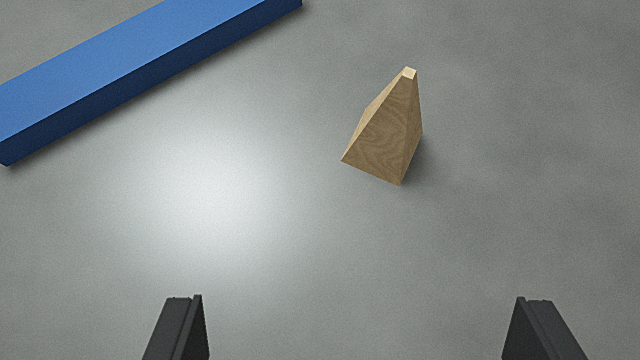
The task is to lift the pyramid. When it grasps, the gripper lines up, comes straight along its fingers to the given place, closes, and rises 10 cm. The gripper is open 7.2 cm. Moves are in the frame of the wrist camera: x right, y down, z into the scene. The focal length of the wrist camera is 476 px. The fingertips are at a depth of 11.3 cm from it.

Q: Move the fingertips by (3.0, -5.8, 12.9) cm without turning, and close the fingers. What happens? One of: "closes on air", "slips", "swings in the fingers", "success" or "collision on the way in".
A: success

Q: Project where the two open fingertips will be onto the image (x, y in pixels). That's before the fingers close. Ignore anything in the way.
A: (325, 133) and (466, 134)

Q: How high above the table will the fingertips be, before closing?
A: 2.8 cm
